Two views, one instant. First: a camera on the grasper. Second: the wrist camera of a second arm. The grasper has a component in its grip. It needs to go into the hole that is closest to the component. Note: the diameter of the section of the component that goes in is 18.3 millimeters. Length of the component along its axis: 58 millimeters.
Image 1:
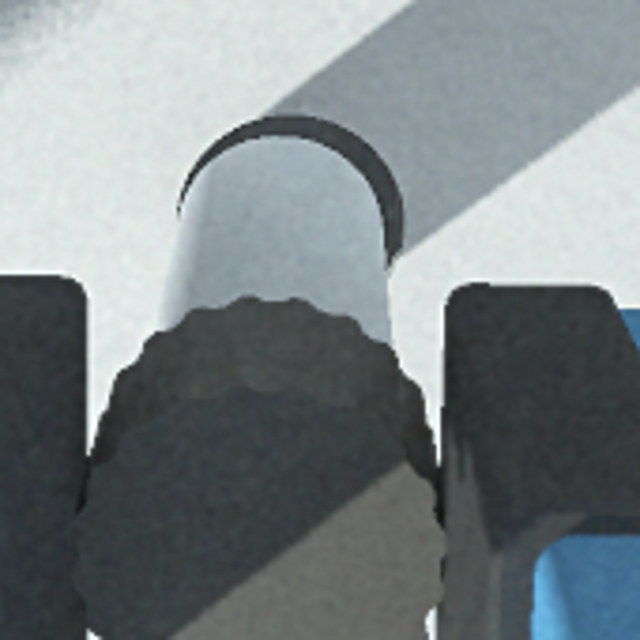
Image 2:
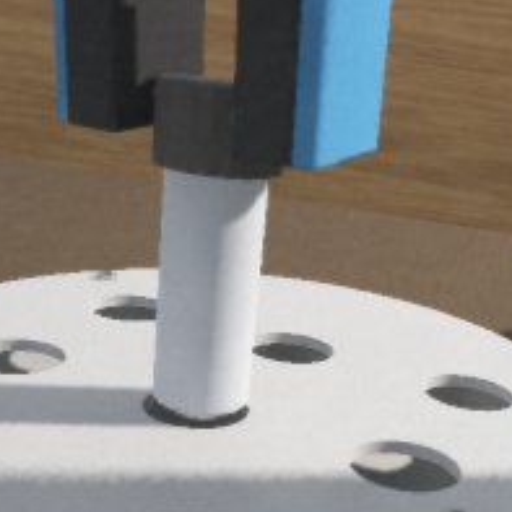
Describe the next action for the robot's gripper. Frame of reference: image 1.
Move the component 1 mm right. Then push it straight in.
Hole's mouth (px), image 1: (290,224)
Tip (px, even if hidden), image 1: (280,230)
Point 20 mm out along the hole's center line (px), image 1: (286,303)
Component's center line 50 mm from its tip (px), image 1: (263,495)
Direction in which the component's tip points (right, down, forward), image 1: [-0.01, -0.27, 0.96]
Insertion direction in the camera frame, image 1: [0.00, -0.25, 0.97]
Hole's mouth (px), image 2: (195,406)
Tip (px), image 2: (200,399)
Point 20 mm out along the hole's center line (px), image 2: (201,307)
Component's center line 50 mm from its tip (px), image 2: (220,132)
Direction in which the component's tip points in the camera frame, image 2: [-0.12, 0.92, 0.38]
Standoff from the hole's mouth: 2 mm
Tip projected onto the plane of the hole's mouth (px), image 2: (199,407)
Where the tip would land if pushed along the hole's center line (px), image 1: (281,224)
